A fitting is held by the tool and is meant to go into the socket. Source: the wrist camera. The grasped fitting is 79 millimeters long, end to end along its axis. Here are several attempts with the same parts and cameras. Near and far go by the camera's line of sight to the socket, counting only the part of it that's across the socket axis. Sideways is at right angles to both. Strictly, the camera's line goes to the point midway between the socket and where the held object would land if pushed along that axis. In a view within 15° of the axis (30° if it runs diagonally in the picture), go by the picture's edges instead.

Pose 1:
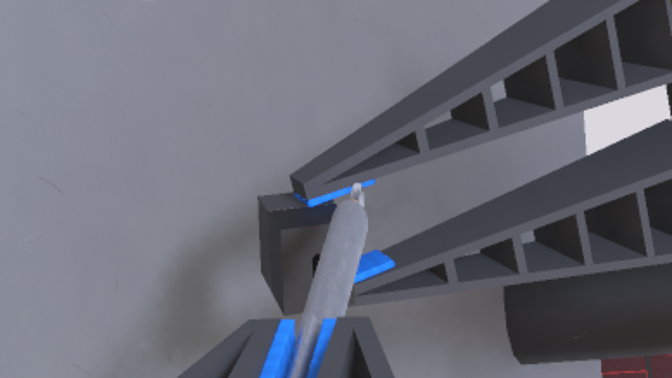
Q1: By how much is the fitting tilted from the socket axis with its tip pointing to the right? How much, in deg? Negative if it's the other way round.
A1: 20
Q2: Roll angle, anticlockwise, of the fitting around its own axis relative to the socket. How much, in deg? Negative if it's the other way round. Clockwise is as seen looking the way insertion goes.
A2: 0
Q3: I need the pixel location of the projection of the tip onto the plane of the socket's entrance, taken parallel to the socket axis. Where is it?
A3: x=330, y=170

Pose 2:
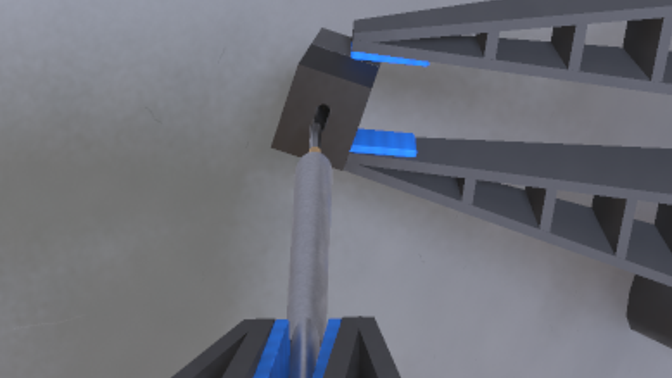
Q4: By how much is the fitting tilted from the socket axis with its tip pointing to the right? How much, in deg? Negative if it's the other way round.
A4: -10
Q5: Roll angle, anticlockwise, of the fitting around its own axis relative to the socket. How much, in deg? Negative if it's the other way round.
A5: 15
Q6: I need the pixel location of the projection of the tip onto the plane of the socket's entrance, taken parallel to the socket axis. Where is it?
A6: x=326, y=112

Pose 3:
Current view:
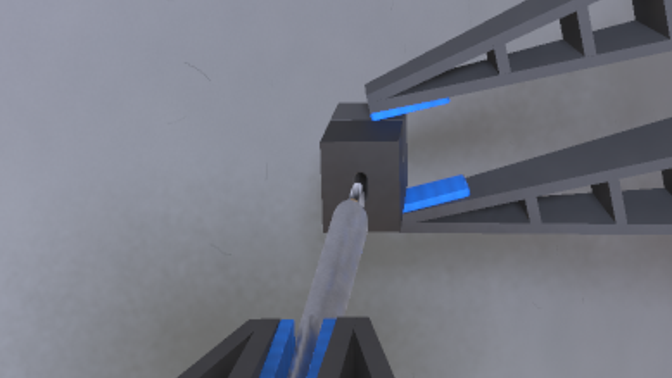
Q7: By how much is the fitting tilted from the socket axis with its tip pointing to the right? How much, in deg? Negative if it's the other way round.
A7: 0
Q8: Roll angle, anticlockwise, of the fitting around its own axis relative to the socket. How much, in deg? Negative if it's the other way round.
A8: 0
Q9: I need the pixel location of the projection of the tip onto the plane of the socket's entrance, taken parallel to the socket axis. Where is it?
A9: x=360, y=187

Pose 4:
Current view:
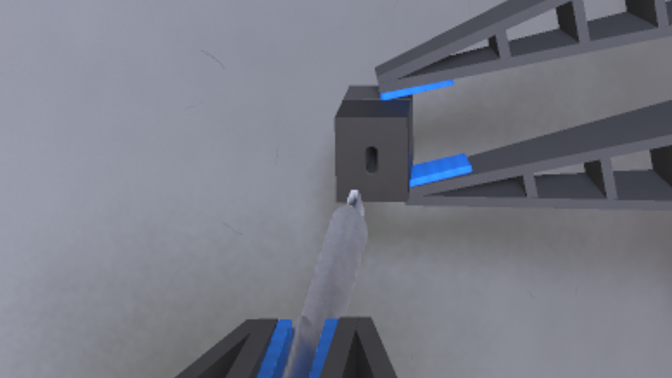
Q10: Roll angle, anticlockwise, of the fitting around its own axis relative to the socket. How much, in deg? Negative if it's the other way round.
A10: 12
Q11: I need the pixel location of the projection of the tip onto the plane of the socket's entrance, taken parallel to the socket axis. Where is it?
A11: x=366, y=168

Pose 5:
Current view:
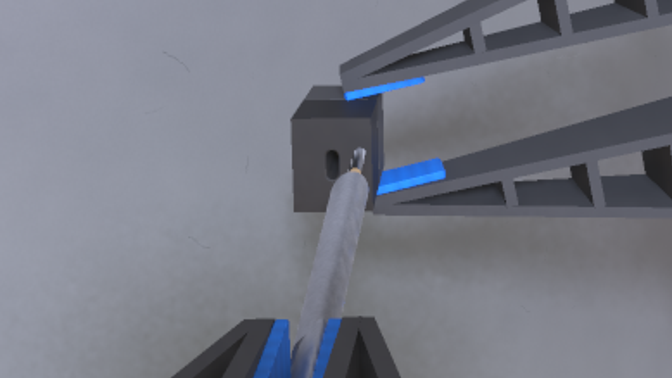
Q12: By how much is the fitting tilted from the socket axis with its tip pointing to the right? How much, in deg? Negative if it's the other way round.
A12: -3
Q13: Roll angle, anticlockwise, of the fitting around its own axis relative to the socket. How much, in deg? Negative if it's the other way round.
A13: -20
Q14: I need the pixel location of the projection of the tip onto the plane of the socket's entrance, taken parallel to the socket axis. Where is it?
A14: x=359, y=154

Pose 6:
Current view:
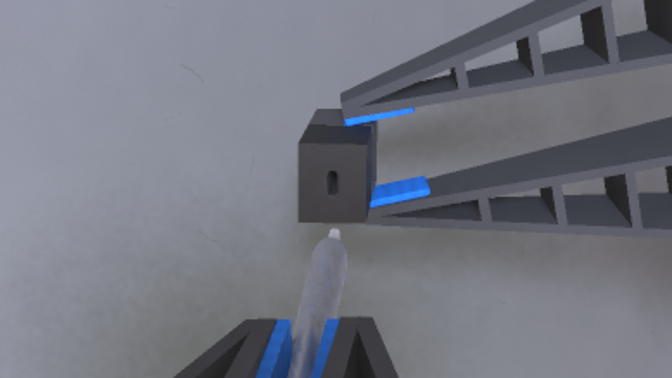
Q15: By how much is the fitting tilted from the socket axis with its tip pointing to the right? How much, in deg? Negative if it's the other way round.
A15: -1
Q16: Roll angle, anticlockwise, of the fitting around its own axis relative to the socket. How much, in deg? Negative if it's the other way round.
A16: -4
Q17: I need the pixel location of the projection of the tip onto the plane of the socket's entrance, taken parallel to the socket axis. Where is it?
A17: x=352, y=183
